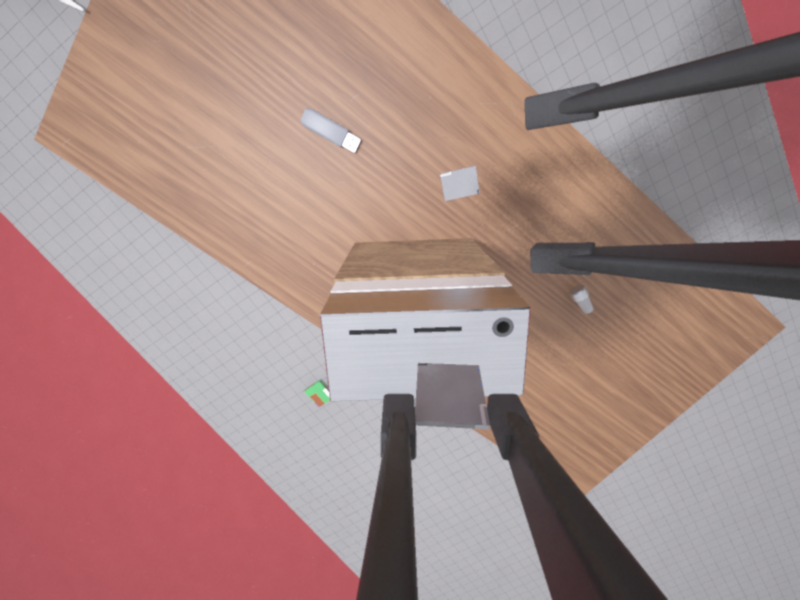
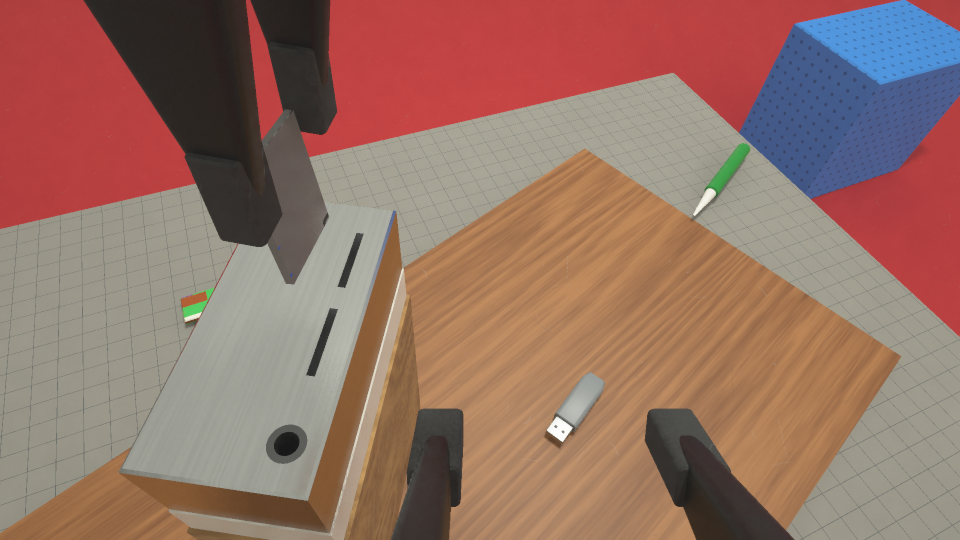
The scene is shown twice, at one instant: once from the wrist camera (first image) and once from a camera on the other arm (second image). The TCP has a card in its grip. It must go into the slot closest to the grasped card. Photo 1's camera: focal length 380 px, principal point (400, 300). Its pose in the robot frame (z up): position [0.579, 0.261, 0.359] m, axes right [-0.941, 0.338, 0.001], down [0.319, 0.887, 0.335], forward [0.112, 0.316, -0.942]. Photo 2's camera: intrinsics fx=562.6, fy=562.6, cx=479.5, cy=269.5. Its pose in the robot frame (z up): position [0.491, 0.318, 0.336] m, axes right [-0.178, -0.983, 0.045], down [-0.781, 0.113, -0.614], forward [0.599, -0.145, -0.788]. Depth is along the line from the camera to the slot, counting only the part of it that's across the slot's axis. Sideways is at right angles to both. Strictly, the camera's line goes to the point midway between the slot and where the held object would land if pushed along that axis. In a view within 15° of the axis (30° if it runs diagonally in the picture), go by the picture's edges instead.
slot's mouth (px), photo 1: (437, 329)
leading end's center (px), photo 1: (448, 365)
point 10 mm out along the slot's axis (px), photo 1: (439, 337)
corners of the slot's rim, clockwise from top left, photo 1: (413, 328), (461, 326), (461, 331), (413, 332)
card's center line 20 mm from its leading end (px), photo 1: (450, 400)
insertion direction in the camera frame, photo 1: [0.00, -0.34, 0.94]
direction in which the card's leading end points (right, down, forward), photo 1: [0.08, -0.44, 0.89]
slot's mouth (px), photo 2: (322, 340)
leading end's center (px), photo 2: (309, 249)
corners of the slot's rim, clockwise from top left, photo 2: (329, 308), (338, 309), (314, 376), (305, 375)
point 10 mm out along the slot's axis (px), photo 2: (316, 323)
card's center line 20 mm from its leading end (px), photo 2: (284, 185)
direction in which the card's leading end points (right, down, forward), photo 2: [0.06, 0.69, 0.72]
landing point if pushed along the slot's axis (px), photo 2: (337, 342)
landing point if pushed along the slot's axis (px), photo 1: (437, 321)
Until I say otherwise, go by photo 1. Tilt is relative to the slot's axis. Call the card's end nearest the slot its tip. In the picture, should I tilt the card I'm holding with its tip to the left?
Yes
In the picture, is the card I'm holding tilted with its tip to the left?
No
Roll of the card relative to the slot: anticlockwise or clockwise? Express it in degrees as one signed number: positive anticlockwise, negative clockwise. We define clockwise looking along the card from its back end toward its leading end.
-2
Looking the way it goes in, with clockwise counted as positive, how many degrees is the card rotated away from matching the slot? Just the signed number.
+2
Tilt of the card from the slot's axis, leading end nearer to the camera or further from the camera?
nearer
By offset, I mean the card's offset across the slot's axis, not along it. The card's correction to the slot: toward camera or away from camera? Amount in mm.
Away from camera, 4.5 mm.
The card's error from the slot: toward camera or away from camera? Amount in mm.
Toward camera, 4.5 mm.
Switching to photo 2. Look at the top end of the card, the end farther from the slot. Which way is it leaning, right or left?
Left
